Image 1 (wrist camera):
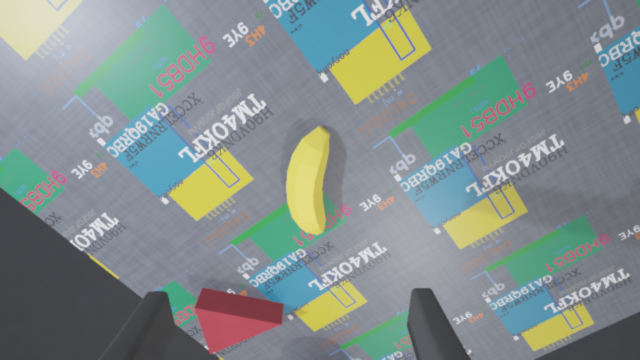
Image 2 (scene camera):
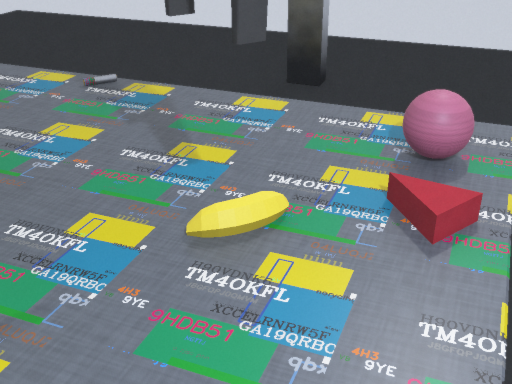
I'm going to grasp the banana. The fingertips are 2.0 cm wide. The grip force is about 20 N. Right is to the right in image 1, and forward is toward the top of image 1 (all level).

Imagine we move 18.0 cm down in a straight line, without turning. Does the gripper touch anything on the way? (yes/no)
yes
